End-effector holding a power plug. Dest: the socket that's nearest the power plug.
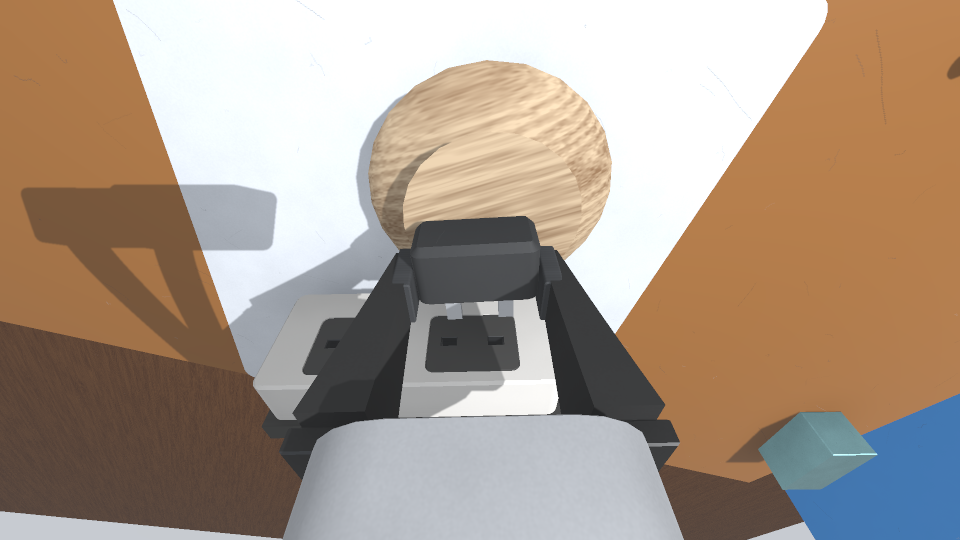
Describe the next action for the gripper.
Swing the power plug's rear end 2° right, pivoting on its tip. Shift the power plug 3.9 mm left and 0.6 mm away from the camera. Then push it straight in.
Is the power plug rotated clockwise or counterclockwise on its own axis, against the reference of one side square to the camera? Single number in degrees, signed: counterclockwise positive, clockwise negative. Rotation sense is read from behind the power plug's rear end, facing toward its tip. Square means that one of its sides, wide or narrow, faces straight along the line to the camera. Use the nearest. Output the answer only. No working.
-2
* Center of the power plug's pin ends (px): [480, 315]
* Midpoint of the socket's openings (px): [472, 340]
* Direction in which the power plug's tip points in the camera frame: [0.05, 0.79, 0.61]
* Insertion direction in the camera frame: [0.01, 0.77, 0.64]
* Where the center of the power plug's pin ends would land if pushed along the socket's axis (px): [480, 341]
